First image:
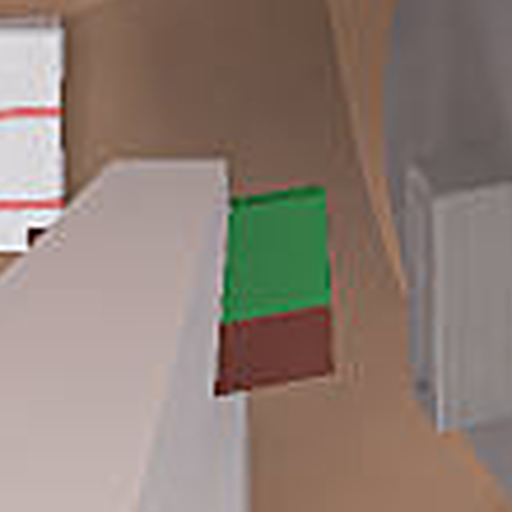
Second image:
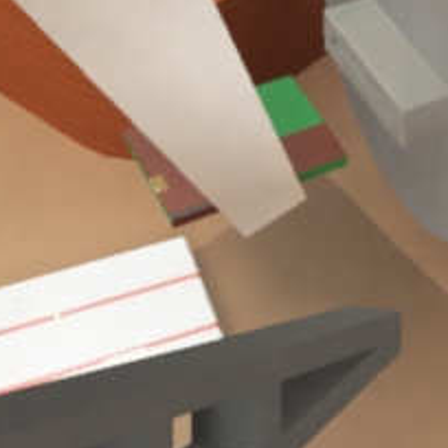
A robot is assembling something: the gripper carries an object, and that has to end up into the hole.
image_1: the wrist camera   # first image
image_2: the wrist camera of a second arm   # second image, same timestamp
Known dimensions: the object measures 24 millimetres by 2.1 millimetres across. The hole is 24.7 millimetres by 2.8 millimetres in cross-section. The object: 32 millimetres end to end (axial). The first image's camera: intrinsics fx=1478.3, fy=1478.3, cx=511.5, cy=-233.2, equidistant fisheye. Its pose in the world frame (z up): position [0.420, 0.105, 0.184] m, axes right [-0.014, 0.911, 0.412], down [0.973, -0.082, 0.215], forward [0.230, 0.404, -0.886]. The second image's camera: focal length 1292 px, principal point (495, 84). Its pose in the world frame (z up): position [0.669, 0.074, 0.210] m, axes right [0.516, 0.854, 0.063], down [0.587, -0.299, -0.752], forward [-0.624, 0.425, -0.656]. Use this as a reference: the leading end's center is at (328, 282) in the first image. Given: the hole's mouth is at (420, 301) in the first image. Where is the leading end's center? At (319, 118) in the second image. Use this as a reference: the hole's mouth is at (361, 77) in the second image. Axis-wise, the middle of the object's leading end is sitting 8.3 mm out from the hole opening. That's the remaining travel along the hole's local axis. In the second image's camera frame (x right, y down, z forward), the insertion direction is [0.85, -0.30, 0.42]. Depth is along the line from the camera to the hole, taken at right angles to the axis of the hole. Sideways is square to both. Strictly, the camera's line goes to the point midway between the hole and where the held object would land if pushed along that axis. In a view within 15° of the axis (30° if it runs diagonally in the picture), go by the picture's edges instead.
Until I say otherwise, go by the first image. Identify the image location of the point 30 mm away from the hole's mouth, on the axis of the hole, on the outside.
(148, 354)
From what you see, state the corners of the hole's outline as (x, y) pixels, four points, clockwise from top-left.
(414, 198), (424, 210), (426, 397), (417, 383)
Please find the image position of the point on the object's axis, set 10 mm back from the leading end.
(240, 298)
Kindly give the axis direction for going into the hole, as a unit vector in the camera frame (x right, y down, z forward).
[0.91, -0.08, 0.40]
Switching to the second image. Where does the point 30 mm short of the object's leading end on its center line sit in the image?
(158, 174)
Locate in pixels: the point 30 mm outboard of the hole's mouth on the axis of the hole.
(201, 130)
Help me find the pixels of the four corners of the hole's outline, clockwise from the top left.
(330, 32), (393, 113), (393, 125), (331, 44)
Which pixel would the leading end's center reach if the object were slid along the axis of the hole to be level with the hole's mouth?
(360, 104)
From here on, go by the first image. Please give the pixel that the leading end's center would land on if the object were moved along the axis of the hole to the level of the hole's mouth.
(398, 267)
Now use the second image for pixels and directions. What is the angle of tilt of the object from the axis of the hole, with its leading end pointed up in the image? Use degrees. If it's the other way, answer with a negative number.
0
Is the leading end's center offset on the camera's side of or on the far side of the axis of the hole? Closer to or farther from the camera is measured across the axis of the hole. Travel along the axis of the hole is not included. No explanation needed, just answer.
far side
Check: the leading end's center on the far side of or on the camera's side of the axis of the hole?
far side
